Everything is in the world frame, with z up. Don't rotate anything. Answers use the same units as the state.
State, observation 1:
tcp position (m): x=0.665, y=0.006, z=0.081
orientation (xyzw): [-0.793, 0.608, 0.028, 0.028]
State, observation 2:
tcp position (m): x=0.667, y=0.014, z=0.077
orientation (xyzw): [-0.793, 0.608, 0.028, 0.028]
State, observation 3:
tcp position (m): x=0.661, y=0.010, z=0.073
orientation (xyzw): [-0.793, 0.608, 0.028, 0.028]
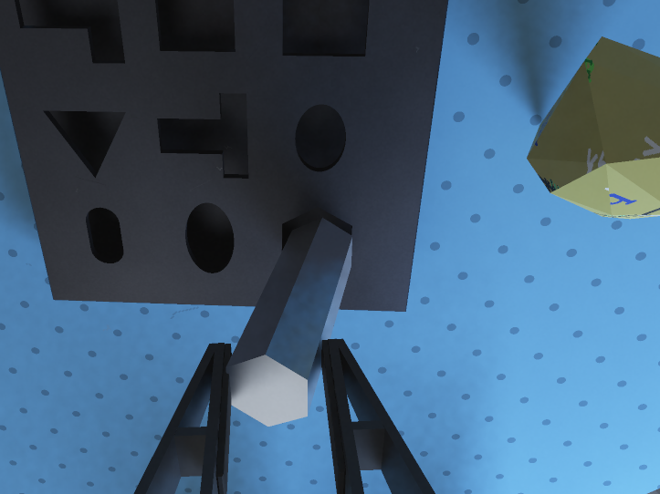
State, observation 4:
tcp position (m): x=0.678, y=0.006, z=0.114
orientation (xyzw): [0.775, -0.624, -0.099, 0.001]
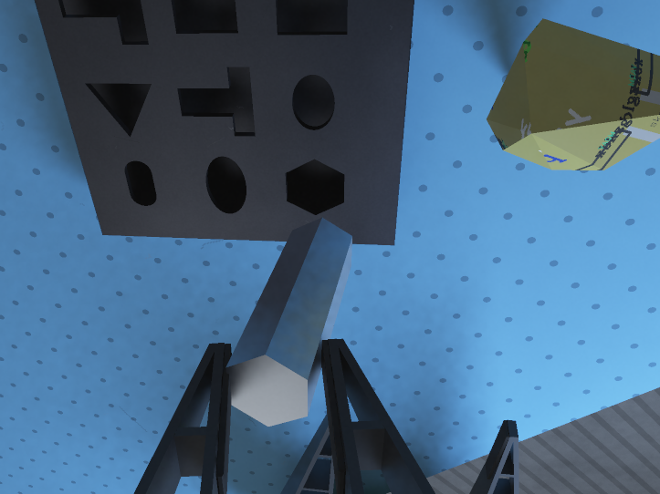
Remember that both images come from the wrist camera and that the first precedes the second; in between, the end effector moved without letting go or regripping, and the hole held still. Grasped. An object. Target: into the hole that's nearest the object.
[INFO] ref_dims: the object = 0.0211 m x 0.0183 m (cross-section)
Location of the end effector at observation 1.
x=0.665, y=0.006, z=0.081
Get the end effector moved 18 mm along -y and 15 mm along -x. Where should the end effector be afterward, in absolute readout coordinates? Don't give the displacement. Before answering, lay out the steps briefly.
Now at x=0.678, y=0.006, z=0.114
Move by x=-0.015, y=-0.018, z=0.000
x: 0.678 - 0.015 = 0.663
y: 0.006 - 0.018 = -0.012
z: 0.114 + 0.000 = 0.114
Answer: x=0.663, y=-0.012, z=0.114
